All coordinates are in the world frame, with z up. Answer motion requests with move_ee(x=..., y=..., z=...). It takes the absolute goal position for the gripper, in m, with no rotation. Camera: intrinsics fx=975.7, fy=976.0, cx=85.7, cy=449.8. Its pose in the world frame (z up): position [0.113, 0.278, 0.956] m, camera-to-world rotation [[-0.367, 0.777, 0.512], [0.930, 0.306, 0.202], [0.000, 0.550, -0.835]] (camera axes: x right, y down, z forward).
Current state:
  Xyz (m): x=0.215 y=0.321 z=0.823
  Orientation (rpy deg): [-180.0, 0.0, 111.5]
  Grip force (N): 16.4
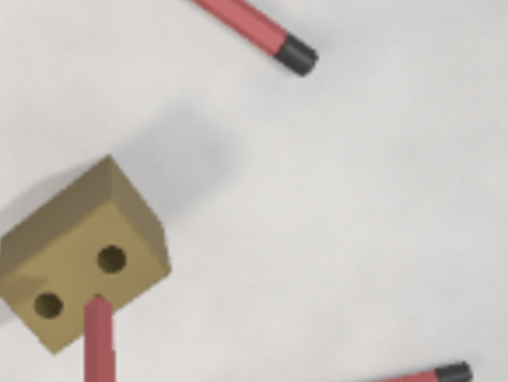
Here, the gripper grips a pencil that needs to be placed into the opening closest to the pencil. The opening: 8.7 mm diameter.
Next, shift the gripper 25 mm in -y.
move_ee(x=0.215, y=0.296, z=0.823)

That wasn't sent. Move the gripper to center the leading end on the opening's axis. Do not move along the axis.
move_ee(x=0.214, y=0.325, z=0.823)
